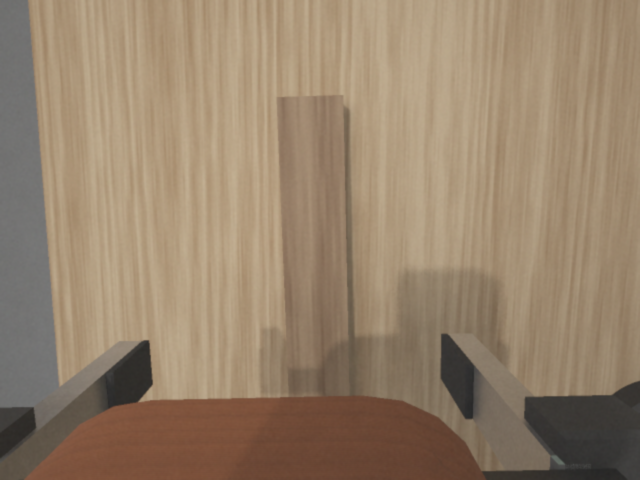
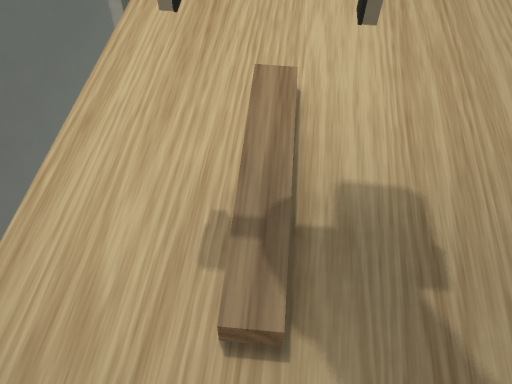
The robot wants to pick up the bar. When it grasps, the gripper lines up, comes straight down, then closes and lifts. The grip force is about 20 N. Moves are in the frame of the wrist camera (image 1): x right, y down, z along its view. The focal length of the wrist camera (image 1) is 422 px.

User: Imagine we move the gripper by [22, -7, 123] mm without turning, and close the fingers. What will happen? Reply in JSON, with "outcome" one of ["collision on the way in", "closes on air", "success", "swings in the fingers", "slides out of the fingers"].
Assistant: {"outcome": "success"}
